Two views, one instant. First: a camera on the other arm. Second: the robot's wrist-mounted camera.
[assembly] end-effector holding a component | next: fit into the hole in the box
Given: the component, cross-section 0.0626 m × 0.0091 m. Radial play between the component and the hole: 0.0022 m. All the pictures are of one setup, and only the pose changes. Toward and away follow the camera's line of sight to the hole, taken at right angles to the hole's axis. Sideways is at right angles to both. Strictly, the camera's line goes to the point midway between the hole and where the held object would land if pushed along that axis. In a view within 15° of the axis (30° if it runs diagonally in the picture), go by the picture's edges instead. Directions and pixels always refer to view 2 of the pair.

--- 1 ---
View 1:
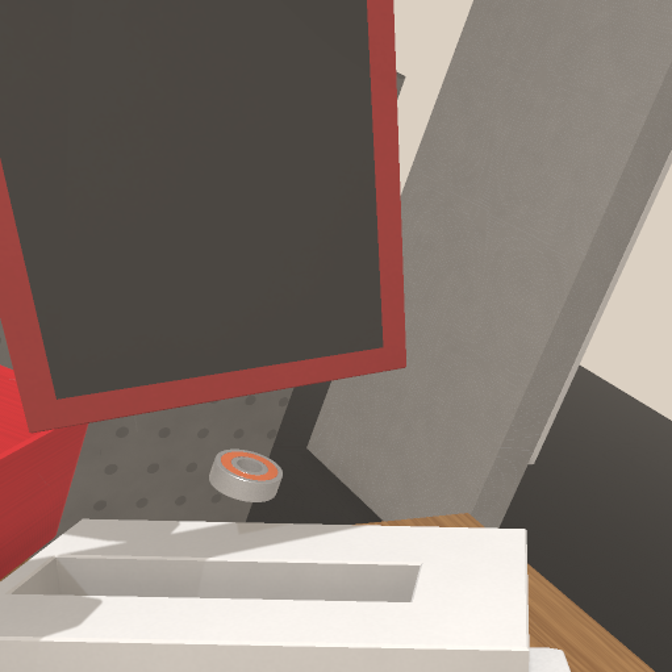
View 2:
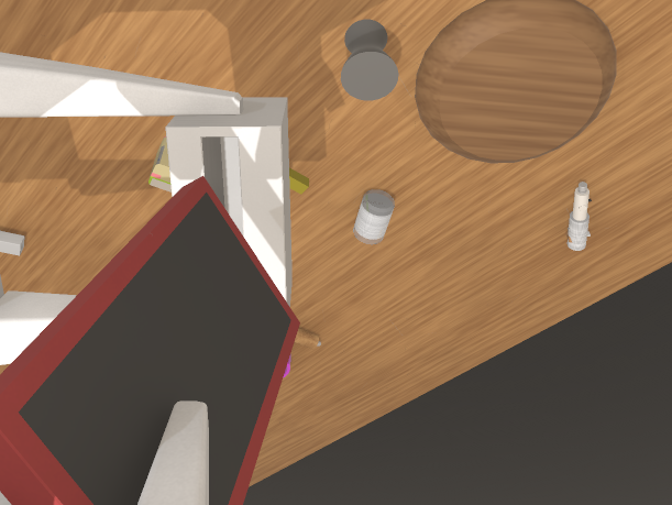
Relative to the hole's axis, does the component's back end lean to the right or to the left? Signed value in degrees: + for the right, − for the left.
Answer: -8

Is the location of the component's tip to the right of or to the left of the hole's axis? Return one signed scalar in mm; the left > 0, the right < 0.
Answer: -10

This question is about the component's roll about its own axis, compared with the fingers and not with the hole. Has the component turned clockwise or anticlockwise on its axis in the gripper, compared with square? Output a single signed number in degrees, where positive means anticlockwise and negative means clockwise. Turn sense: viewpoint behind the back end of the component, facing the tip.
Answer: 30

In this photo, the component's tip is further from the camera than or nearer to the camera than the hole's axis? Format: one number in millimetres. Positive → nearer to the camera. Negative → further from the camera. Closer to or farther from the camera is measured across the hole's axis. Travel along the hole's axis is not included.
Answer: 3
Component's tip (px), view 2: (242, 256)
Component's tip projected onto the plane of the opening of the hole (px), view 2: (251, 219)
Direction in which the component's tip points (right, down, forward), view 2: [0.13, -0.34, 0.93]

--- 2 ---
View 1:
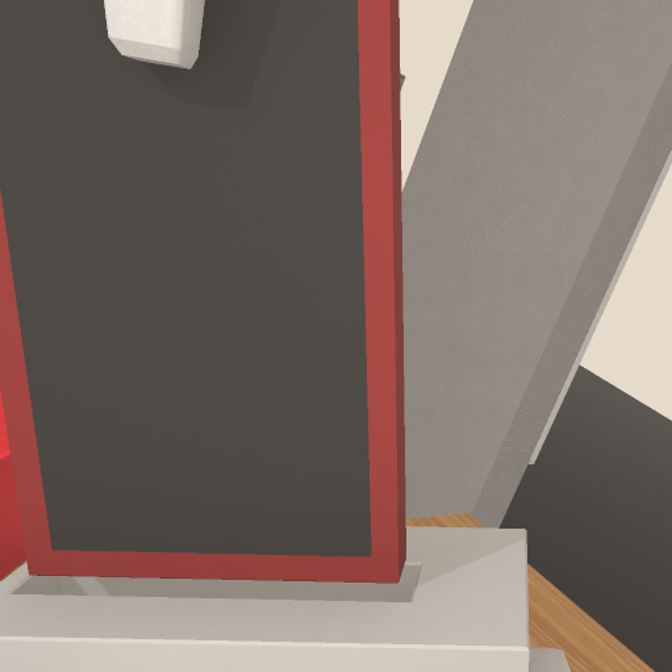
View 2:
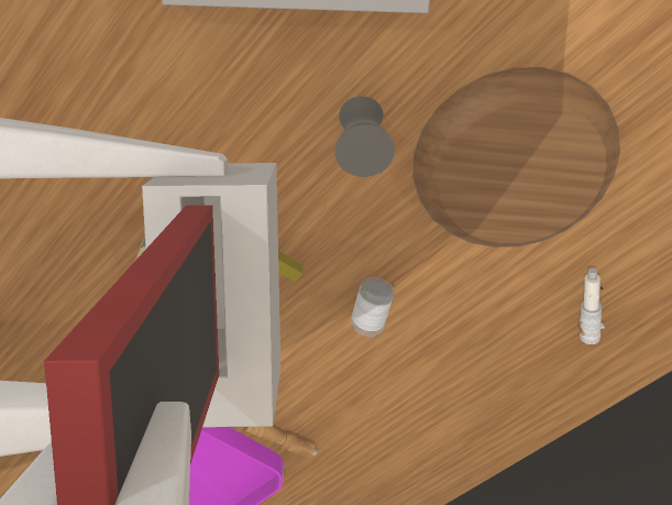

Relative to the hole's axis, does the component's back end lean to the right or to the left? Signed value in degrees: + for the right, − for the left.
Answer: 0

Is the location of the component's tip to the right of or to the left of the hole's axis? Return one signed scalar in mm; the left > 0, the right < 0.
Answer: 0

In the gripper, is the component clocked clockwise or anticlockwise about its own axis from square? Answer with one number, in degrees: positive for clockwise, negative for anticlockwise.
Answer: 0

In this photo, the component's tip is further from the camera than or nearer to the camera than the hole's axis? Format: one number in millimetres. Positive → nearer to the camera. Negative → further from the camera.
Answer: 0
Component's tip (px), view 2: (203, 291)
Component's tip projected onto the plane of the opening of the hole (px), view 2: (204, 289)
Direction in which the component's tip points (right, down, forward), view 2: [-0.01, -0.18, 0.98]

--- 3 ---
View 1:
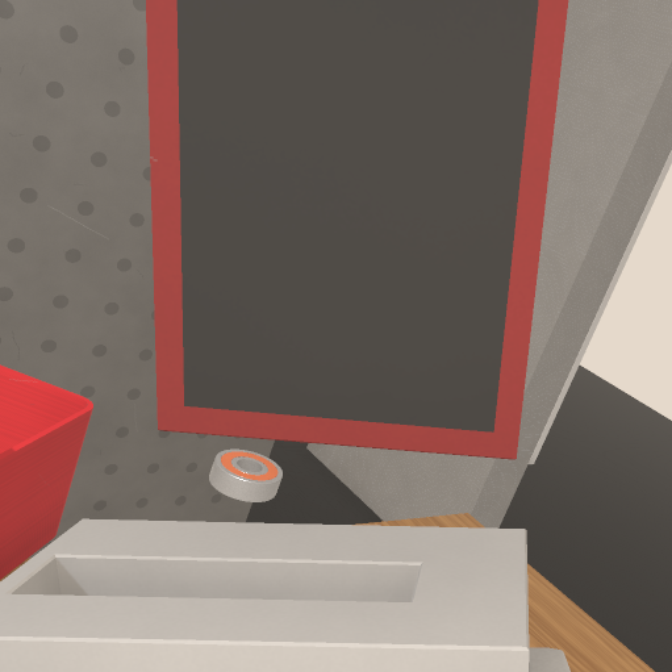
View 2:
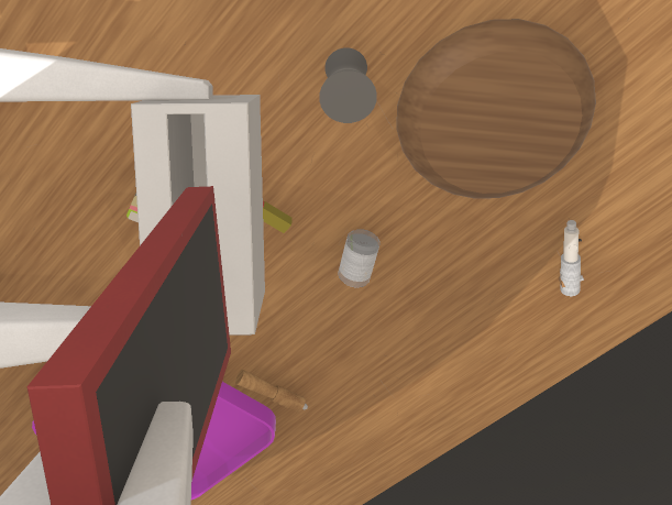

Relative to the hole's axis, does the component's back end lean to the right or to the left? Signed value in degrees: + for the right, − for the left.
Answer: -2

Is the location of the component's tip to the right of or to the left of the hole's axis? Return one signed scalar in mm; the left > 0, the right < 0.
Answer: -11

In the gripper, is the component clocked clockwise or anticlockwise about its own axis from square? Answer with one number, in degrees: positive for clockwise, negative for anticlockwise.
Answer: -3

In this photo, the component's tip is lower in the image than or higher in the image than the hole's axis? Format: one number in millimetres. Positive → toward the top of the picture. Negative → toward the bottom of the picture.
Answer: -19
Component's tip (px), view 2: (209, 272)
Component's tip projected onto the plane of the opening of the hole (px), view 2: (219, 252)
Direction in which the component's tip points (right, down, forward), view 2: [0.02, -0.26, 0.96]

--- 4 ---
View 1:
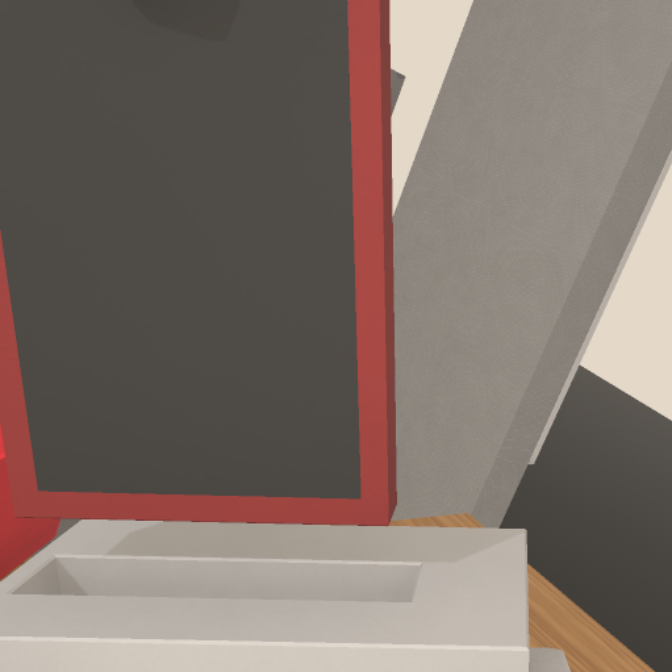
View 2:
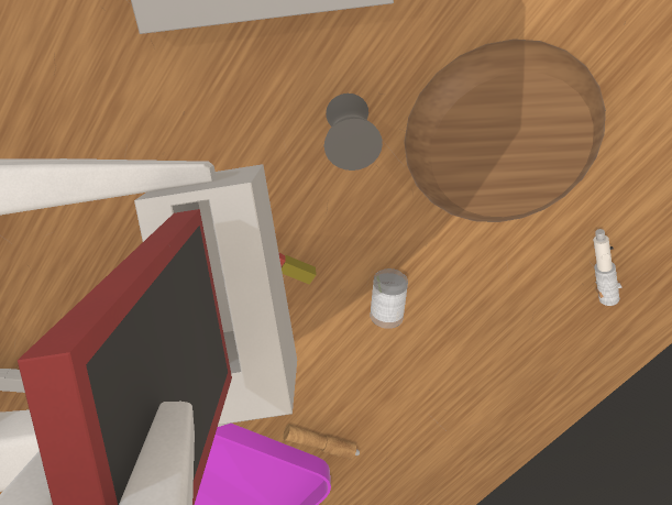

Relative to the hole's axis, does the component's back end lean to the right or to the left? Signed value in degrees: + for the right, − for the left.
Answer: 0

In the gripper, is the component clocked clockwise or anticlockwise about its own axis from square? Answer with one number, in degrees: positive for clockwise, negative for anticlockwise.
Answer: -8

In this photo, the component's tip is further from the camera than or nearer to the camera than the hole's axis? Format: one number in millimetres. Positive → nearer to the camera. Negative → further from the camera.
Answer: 2
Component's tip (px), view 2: (203, 296)
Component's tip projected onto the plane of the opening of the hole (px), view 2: (209, 286)
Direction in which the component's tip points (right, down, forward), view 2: [-0.01, -0.16, 0.99]

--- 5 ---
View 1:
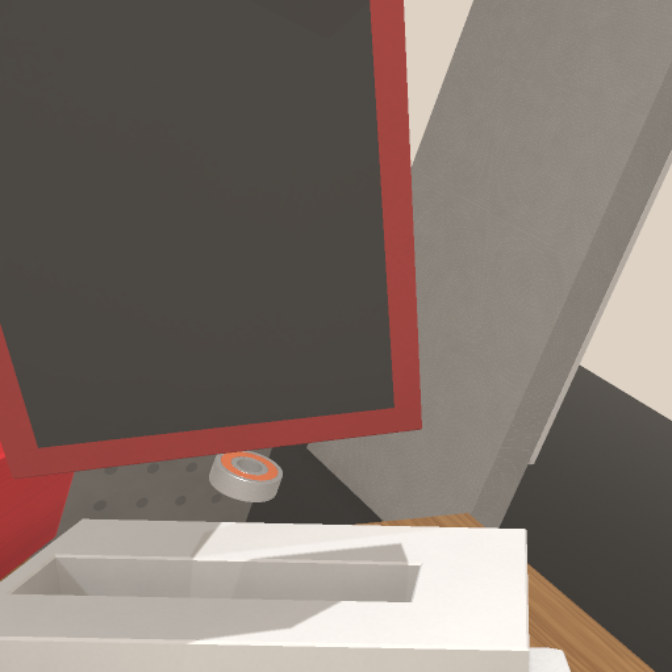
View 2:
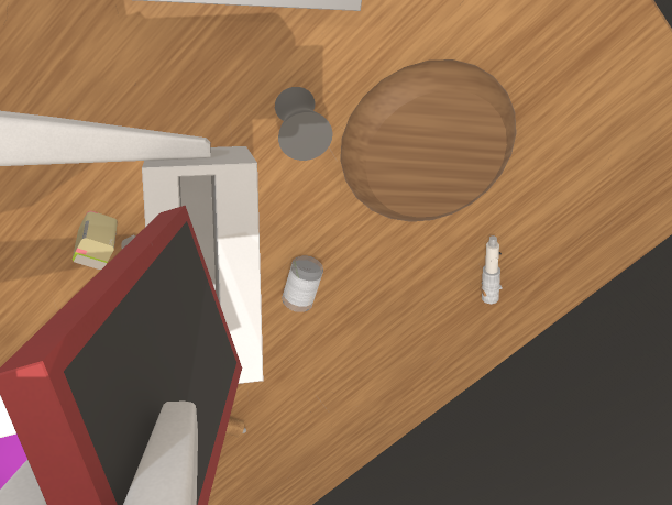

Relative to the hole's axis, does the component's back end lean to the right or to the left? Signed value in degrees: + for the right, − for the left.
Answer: -12

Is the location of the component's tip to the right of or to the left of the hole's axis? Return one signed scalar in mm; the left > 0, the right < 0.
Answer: 0

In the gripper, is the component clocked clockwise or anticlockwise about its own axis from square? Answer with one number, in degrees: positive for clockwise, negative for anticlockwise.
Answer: -16

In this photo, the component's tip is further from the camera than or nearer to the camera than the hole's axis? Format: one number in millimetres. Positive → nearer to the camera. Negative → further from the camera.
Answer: -3
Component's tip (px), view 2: (202, 291)
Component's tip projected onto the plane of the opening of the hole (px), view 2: (200, 268)
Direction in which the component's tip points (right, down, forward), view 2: [-0.01, -0.18, 0.98]

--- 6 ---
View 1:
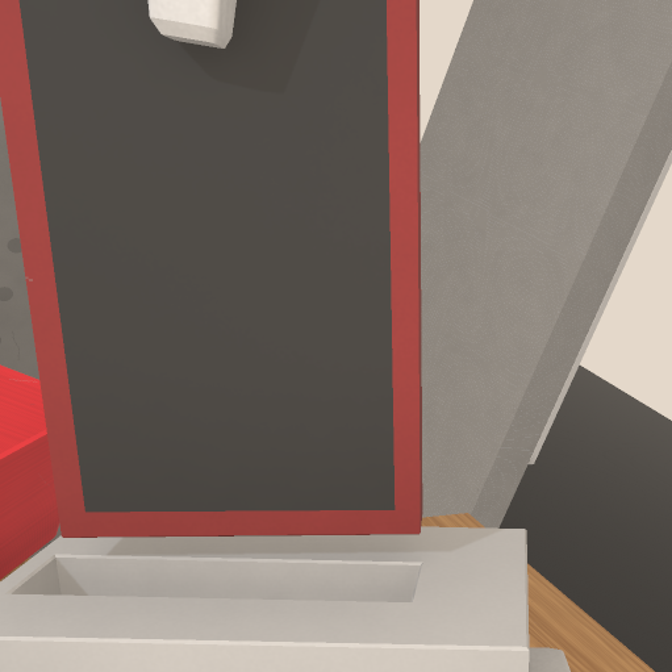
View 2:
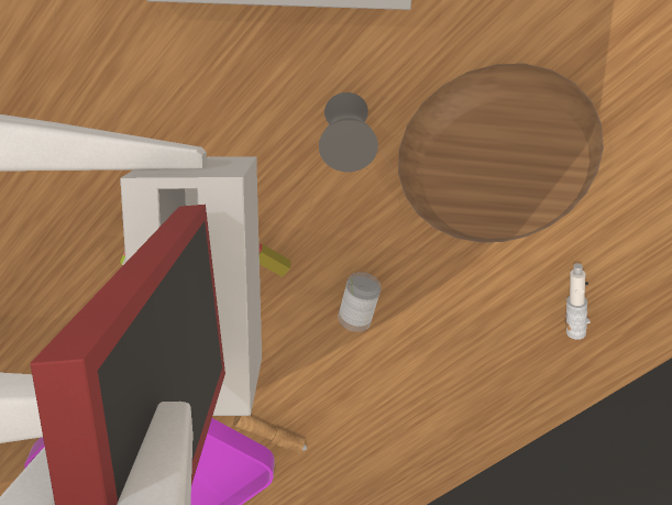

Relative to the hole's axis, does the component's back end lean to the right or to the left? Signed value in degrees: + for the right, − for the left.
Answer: 0

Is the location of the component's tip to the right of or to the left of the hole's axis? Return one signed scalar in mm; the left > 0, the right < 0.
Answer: -8

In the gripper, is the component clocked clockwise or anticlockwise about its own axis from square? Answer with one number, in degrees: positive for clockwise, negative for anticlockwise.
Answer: -4
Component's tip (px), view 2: (203, 291)
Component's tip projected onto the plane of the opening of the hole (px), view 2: (205, 285)
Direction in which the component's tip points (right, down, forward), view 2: [-0.01, -0.18, 0.98]
